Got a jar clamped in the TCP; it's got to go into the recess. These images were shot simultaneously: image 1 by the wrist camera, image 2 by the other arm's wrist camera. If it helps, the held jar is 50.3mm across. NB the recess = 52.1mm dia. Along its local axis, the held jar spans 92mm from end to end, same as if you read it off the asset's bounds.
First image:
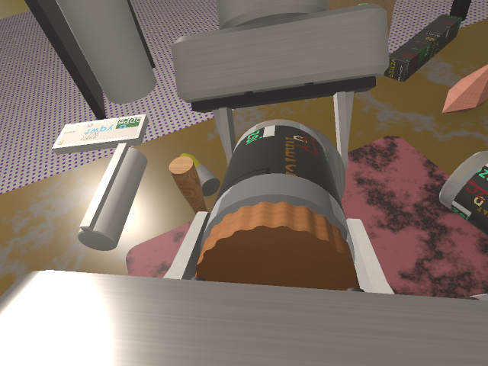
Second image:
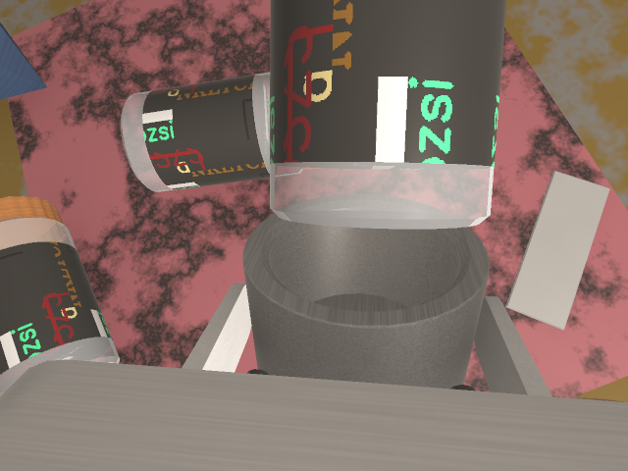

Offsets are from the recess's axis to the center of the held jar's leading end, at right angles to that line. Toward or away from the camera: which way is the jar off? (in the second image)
Toward the camera

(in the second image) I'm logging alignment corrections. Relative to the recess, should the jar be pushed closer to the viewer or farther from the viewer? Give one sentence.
It should be pushed farther from the viewer.

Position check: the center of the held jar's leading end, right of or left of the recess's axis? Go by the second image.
Right

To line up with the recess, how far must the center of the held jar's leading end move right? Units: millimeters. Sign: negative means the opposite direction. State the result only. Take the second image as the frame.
-3.0

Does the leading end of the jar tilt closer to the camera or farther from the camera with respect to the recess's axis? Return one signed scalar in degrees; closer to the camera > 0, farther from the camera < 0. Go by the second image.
+23

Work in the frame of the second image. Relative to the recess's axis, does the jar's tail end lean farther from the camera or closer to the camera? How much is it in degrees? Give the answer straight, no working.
Farther, 23°

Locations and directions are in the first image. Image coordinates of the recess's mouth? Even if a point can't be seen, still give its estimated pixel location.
(286, 179)

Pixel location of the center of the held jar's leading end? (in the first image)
(279, 163)

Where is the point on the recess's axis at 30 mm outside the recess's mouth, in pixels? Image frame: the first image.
(284, 183)

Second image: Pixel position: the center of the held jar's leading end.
(375, 217)

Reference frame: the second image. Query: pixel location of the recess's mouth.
(362, 243)

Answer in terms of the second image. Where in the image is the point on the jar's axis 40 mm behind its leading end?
(382, 40)

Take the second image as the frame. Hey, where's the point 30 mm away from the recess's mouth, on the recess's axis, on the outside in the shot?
(366, 137)

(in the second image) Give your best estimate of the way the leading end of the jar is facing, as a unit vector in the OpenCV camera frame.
[-0.02, 0.99, 0.13]

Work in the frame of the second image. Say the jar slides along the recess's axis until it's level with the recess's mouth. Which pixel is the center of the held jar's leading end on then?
(373, 264)

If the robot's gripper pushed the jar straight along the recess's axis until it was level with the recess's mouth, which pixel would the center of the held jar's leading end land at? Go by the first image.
(280, 163)
